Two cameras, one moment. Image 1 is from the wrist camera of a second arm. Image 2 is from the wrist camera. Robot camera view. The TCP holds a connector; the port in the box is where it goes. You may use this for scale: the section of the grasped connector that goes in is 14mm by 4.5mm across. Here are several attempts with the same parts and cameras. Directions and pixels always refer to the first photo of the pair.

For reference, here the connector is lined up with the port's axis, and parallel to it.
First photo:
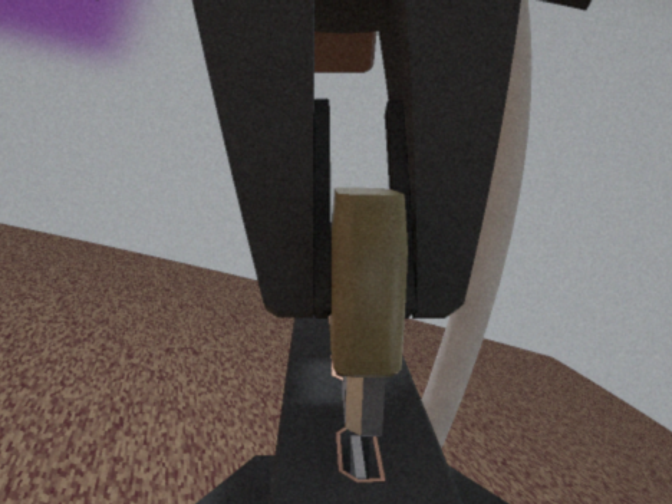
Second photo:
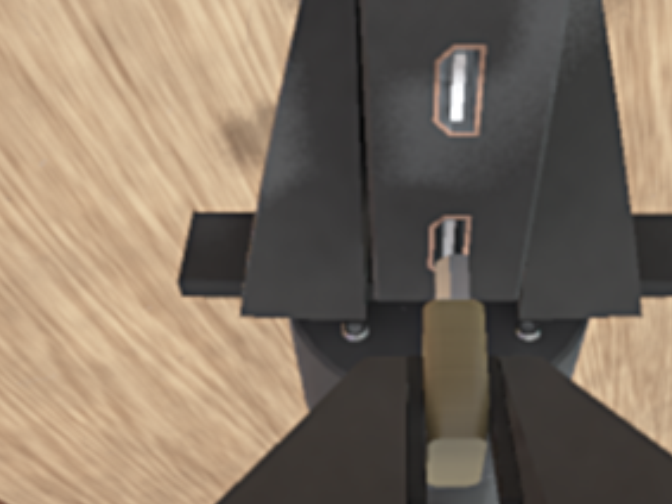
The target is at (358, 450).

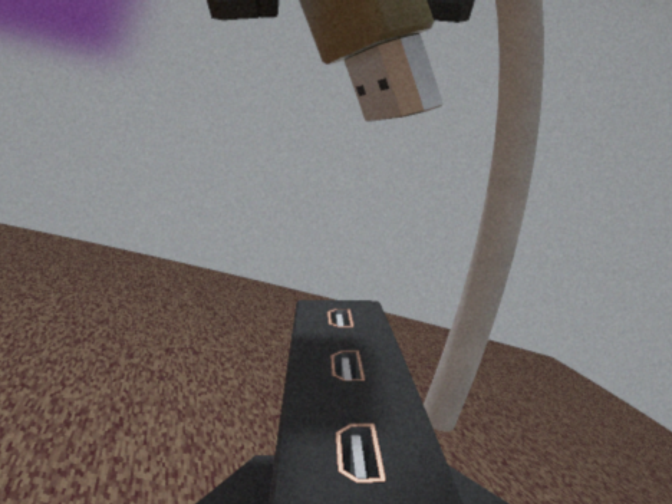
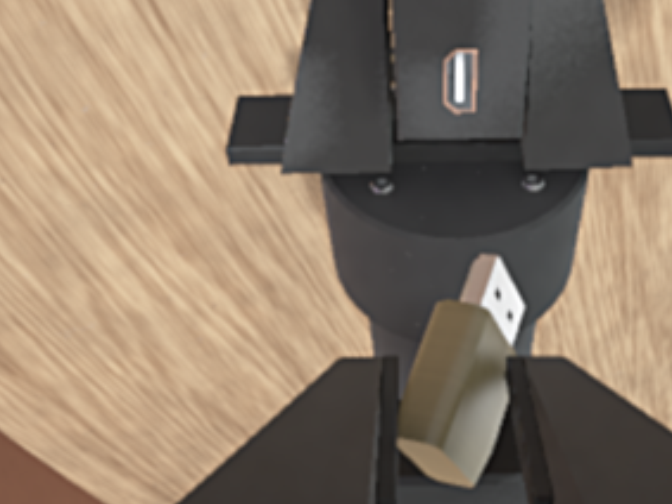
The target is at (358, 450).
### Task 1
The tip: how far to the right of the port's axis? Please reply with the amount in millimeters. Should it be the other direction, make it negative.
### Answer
+3.8
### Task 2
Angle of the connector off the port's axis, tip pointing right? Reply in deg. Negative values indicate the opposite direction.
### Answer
+18
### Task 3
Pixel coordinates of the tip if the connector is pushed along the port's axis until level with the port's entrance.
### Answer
(384, 444)

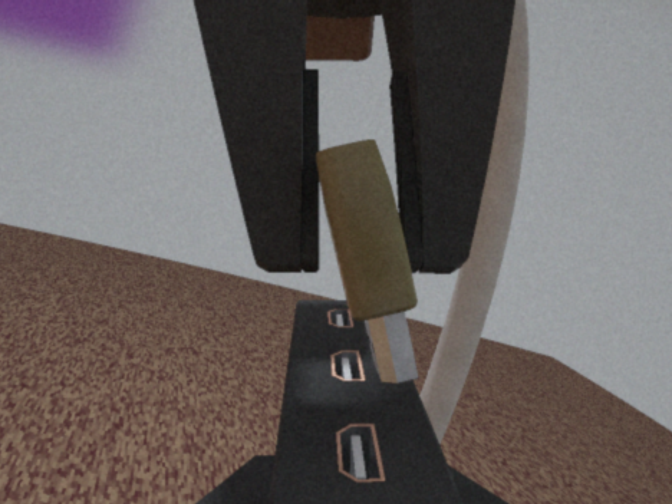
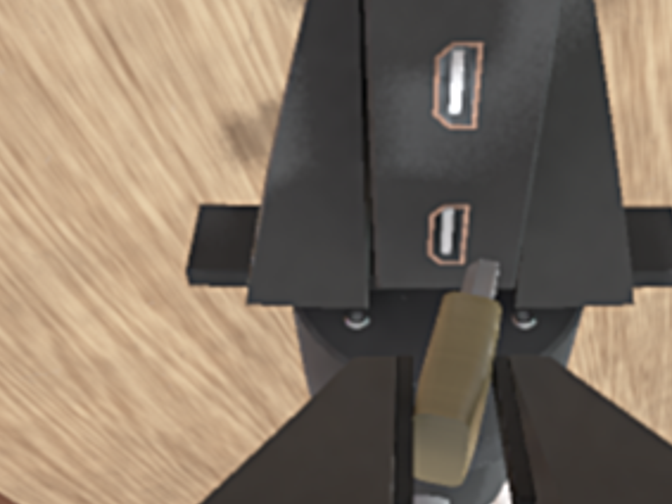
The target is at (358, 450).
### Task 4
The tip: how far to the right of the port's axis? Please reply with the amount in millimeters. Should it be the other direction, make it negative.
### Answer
+4.4
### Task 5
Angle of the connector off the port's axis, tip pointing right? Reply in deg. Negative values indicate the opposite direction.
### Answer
+15
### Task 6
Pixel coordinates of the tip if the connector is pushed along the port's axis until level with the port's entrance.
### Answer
(388, 444)

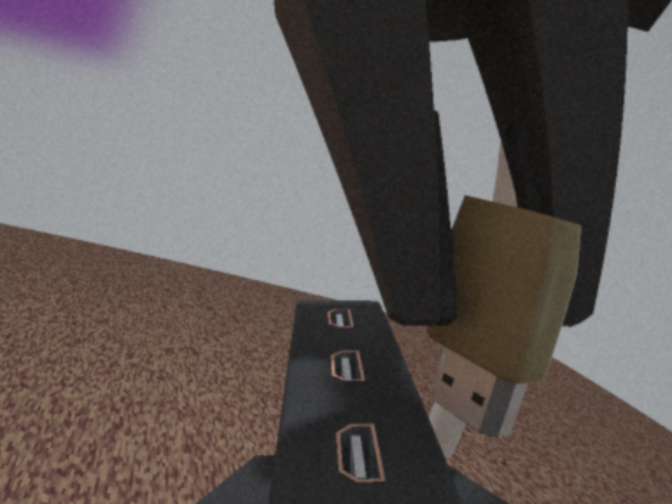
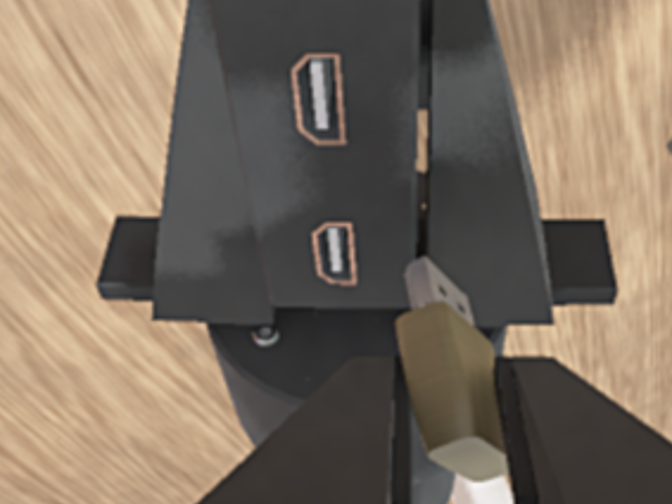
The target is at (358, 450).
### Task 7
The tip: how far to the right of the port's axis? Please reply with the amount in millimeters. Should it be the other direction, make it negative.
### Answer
+14.8
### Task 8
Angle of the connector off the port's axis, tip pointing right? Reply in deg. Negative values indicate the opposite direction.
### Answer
-10
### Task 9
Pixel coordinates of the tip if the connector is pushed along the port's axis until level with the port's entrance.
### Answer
(460, 446)
